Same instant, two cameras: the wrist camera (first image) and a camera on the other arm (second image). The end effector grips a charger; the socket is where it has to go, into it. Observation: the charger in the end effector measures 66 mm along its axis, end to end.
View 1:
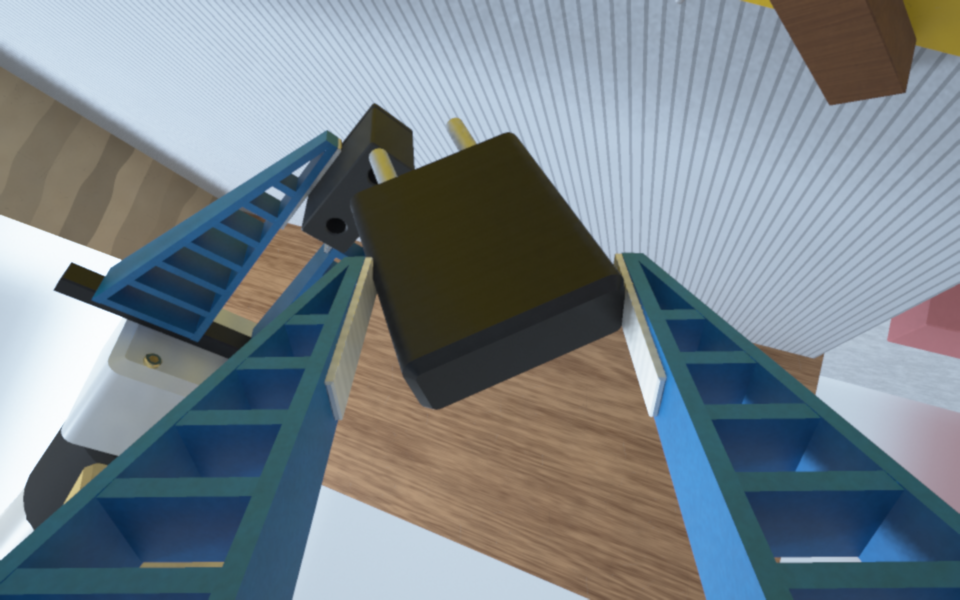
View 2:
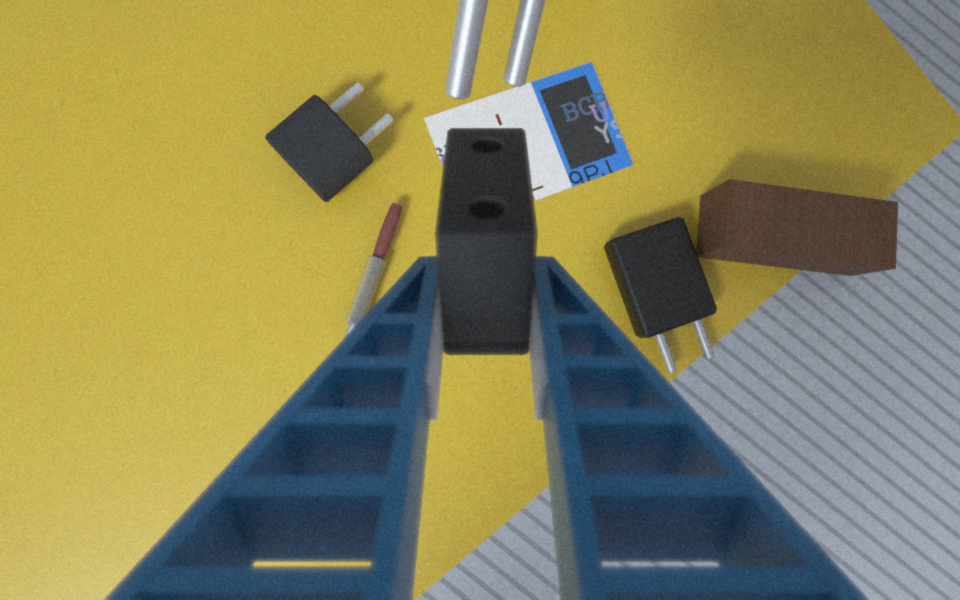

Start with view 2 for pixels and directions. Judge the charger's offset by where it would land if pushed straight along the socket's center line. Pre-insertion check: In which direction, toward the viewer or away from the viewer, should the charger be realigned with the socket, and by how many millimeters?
Toward the viewer, 24 mm
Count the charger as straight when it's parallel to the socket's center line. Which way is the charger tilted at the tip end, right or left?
Left
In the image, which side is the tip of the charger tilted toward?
Left
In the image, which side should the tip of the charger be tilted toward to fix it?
Right
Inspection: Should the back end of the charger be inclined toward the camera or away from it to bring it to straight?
The back end should be inclined 6° toward the camera.
